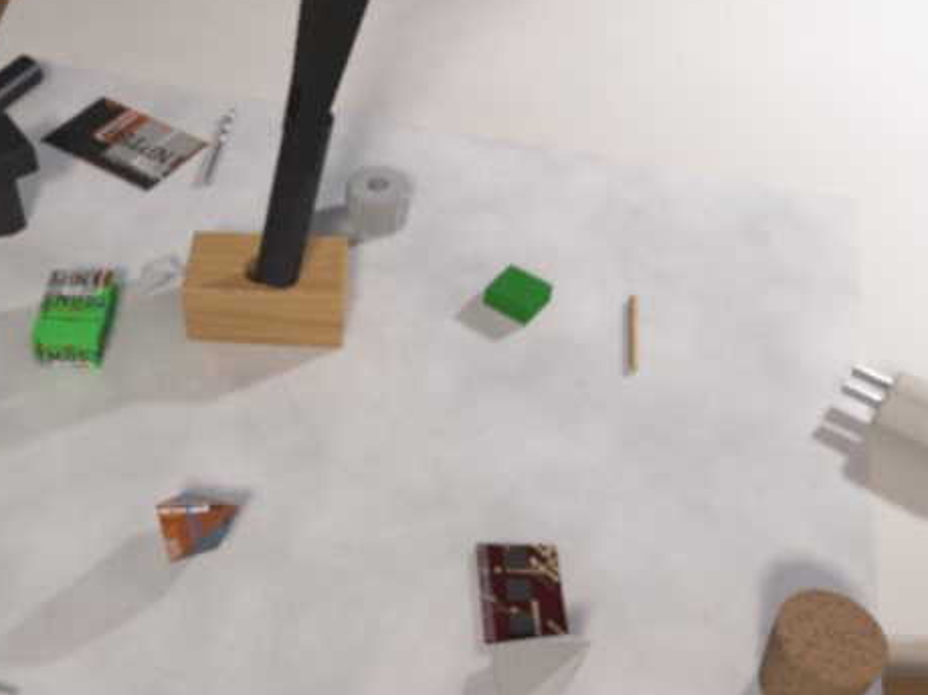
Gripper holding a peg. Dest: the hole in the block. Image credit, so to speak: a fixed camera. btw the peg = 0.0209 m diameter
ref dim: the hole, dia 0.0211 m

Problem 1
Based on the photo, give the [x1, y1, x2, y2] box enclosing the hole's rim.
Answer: [242, 253, 287, 284]

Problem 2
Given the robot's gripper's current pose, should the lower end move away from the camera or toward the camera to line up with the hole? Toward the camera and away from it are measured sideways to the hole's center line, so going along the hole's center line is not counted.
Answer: Away

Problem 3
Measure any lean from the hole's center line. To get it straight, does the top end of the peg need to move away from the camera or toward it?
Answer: Toward

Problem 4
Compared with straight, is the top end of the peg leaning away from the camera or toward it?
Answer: Away

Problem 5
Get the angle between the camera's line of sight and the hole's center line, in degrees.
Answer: 47 deg

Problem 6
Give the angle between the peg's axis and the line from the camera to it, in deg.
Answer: 55 deg

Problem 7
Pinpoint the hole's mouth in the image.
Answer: (265, 268)

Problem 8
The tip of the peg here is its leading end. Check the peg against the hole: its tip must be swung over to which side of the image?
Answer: Right

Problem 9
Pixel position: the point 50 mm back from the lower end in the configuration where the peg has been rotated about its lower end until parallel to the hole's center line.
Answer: (272, 191)

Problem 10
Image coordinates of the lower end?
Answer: (276, 274)

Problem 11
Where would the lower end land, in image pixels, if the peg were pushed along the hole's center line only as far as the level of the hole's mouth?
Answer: (276, 279)

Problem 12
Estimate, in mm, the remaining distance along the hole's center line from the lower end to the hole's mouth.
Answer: 3 mm

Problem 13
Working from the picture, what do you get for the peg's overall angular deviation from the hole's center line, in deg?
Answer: 14 deg
